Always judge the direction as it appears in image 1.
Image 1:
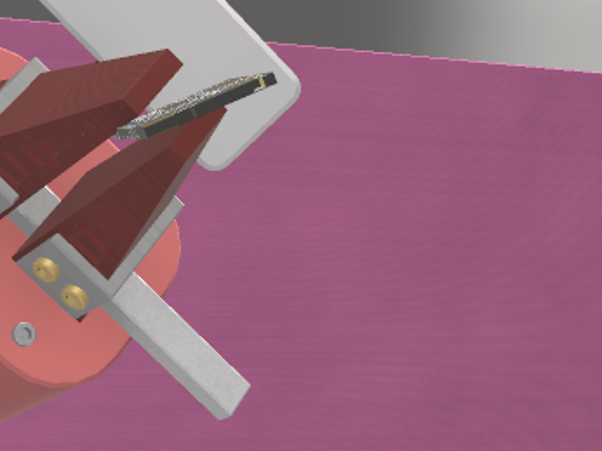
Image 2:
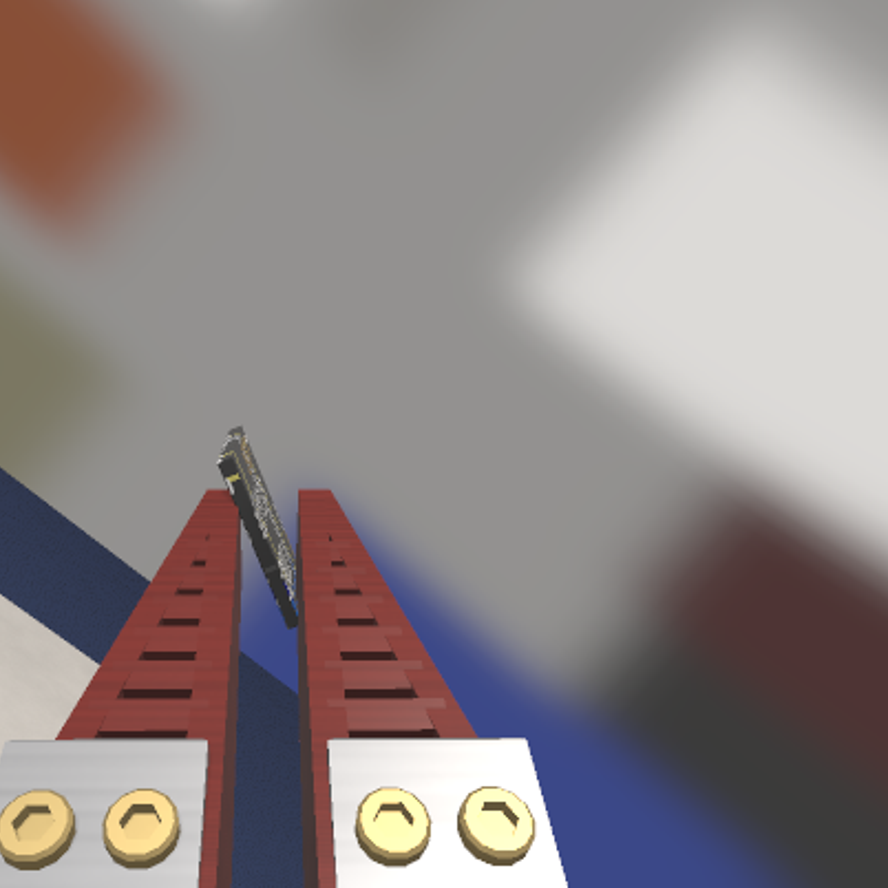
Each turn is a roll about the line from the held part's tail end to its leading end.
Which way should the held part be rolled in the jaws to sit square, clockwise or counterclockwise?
counterclockwise
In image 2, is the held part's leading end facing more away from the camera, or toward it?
away
